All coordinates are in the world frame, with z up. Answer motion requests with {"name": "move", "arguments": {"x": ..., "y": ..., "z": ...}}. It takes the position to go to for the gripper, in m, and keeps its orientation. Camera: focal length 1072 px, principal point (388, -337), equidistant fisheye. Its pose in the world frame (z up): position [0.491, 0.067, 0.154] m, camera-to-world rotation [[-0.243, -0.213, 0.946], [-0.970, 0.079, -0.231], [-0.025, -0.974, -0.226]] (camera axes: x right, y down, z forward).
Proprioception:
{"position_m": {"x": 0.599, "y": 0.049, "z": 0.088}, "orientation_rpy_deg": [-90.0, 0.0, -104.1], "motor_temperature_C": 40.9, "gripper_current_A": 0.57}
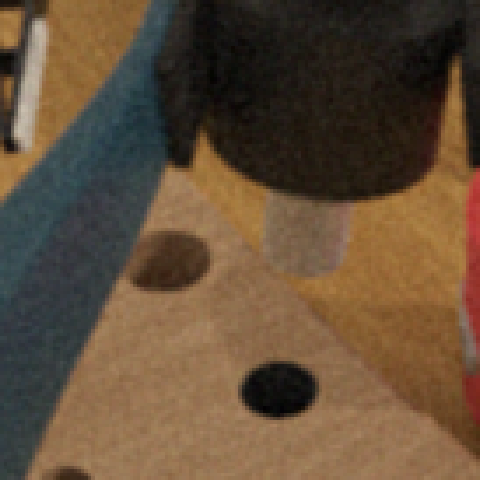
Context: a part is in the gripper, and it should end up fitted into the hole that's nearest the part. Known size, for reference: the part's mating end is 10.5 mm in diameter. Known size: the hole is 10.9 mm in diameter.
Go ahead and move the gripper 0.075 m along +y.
{"name": "move", "arguments": {"x": 0.599, "y": 0.124, "z": 0.088}}
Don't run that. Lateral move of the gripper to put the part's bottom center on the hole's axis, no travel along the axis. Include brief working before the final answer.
Now at {"x": 0.599, "y": 0.049, "z": 0.088}
Move by {"x": 0.002, "y": 0.005, "z": 0.000}
x: 0.599 + 0.002 = 0.601
y: 0.049 + 0.005 = 0.054
z: 0.088 + 0.000 = 0.088
Answer: {"name": "move", "arguments": {"x": 0.601, "y": 0.054, "z": 0.088}}
